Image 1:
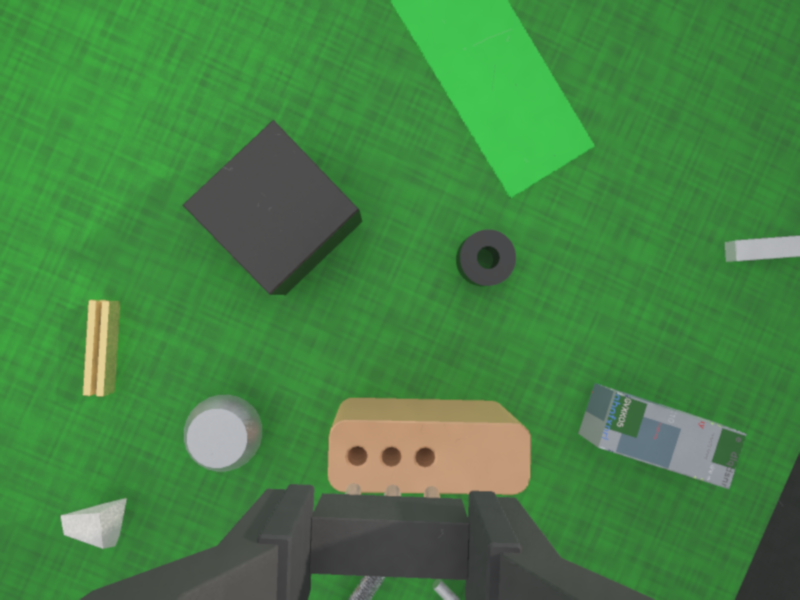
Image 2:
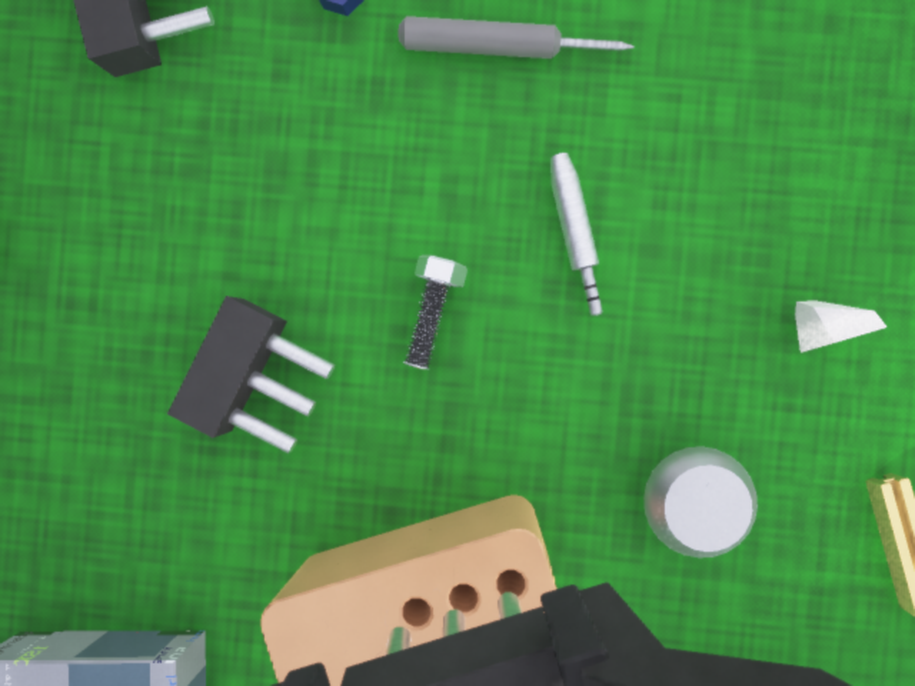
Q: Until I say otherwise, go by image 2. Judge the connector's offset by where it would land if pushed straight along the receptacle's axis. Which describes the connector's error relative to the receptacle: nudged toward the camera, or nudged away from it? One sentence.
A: It's nudged toward the camera.

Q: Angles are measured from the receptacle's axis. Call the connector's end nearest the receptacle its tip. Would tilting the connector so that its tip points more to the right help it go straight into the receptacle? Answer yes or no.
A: yes

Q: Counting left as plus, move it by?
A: -1.5 mm

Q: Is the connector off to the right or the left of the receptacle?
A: It's off to the left.

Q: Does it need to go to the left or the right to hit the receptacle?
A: right
